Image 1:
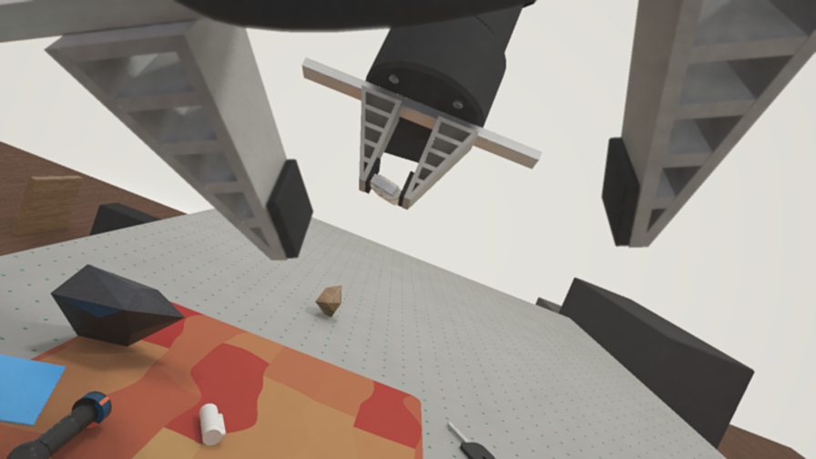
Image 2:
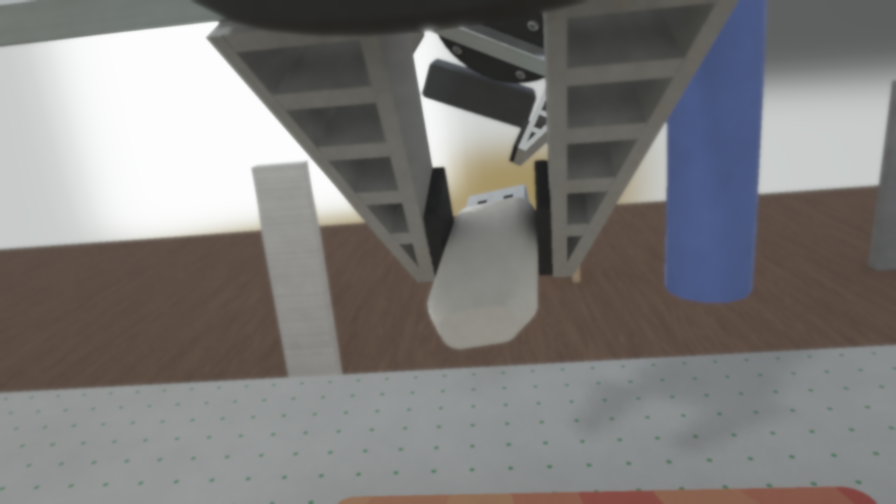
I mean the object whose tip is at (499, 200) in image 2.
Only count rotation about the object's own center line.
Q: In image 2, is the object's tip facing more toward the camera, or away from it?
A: away
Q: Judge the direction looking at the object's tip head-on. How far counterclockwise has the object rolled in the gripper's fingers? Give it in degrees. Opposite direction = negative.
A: -10
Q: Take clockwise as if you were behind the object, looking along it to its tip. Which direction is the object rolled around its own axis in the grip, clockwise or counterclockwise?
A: counterclockwise
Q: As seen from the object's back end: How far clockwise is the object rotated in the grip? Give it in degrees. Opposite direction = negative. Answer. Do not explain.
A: -10
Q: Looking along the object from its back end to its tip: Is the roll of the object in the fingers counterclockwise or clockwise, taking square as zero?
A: counterclockwise
